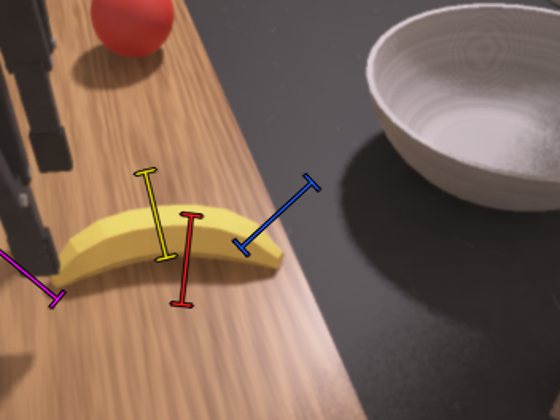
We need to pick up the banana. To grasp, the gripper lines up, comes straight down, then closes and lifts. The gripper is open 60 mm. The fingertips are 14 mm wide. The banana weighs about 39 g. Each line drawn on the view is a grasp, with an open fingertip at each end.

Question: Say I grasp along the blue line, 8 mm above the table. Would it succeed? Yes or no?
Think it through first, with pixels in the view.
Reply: Open fingertips: (241, 247) and (311, 182)
Way in: a finger hits the banana at (219, 229).
Answer: No
